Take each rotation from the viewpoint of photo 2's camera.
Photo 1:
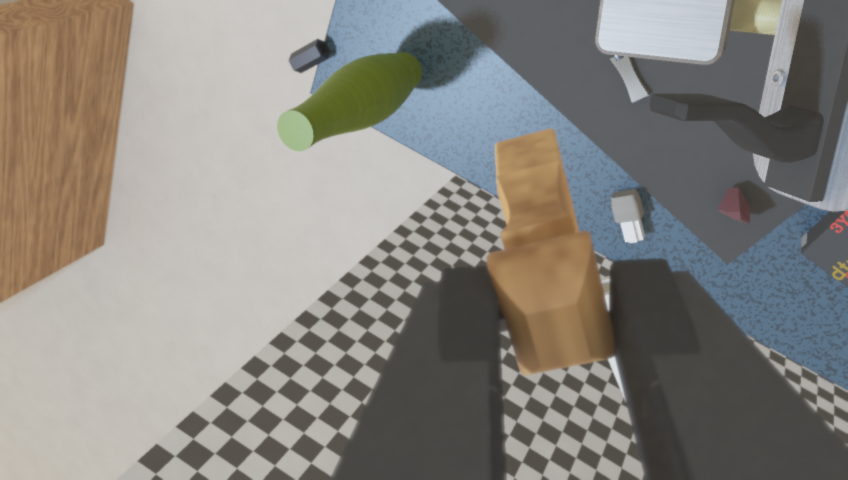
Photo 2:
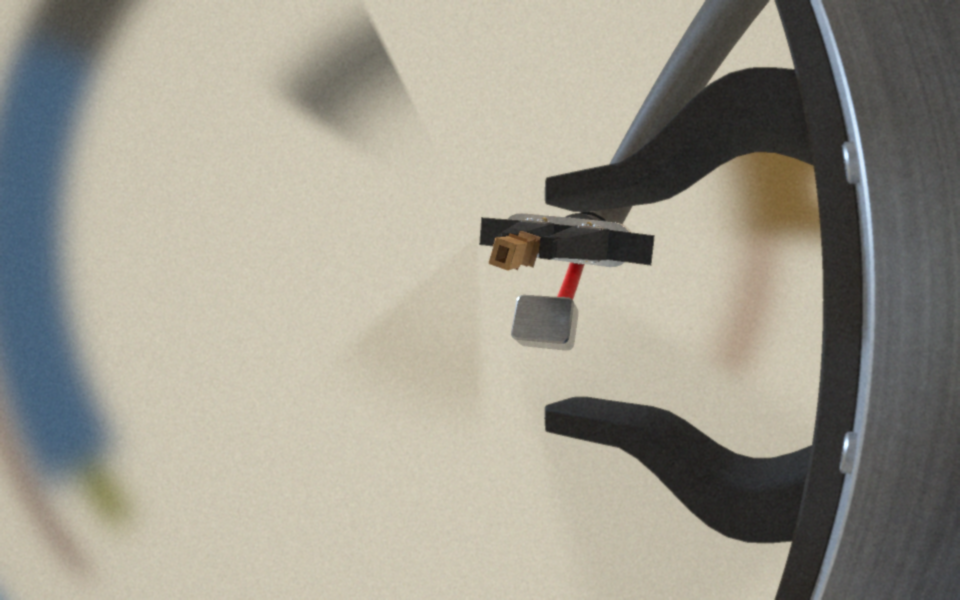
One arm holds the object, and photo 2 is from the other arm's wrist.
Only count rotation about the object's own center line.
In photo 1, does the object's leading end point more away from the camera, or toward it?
away

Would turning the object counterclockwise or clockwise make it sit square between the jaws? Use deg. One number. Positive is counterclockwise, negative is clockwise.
12
